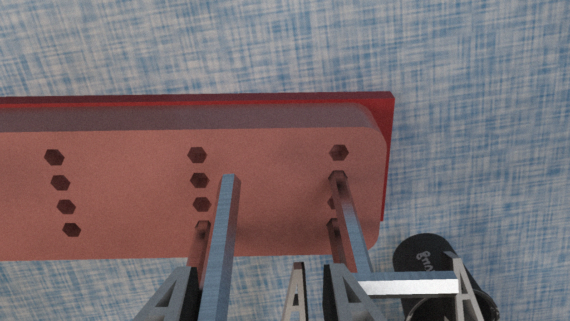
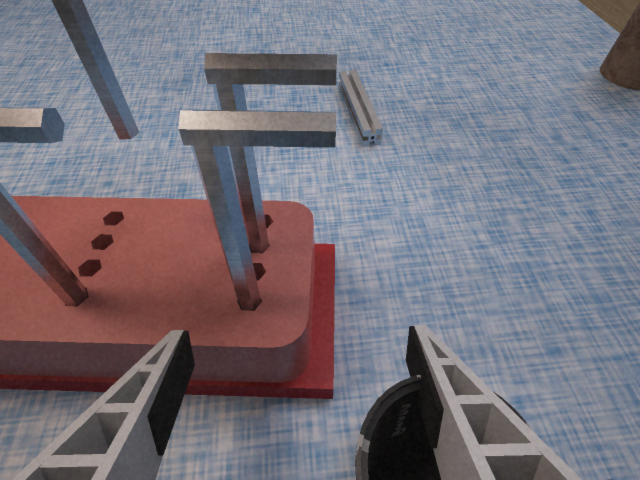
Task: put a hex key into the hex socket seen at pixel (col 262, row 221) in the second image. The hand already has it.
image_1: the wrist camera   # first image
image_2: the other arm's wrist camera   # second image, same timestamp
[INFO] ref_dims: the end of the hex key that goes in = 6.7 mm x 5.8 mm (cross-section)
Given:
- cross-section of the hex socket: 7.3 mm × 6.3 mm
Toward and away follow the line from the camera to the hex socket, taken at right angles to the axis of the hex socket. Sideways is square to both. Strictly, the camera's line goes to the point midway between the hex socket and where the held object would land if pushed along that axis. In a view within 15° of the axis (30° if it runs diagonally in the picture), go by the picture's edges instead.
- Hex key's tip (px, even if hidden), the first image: (230, 181)
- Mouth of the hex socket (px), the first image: (338, 152)
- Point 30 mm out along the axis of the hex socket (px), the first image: (351, 196)
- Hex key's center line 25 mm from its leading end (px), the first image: (222, 233)
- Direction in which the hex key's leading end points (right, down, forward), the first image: [-0.02, -0.47, 0.88]
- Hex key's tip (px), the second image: (128, 133)
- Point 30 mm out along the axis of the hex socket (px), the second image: (250, 147)
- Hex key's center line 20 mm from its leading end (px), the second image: (98, 67)
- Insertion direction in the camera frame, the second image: [0.01, 0.64, 0.77]
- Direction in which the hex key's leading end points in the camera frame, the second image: [0.00, 0.61, 0.79]
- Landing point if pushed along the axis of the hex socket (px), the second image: (160, 207)
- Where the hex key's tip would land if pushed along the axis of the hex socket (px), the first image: (236, 140)
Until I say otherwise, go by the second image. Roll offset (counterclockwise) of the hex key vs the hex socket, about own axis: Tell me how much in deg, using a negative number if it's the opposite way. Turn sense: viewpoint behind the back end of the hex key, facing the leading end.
4
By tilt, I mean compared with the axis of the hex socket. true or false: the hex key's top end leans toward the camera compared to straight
true
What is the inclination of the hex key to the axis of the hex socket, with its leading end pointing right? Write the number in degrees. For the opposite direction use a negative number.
1
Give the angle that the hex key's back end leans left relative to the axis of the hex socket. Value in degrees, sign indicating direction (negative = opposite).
1
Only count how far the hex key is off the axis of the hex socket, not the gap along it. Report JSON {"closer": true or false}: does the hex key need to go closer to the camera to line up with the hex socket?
{"closer": true}
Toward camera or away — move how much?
19 mm toward the camera.
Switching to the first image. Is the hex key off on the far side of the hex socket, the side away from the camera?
No
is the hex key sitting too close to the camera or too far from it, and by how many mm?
too close to the camera, 8 mm
